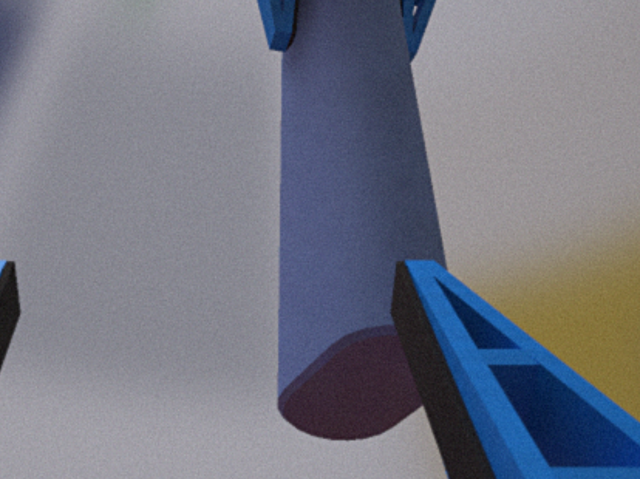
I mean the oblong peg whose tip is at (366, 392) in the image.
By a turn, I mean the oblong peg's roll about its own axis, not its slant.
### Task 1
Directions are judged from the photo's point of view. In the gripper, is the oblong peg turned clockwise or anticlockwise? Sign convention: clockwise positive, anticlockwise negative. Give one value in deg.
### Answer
+17
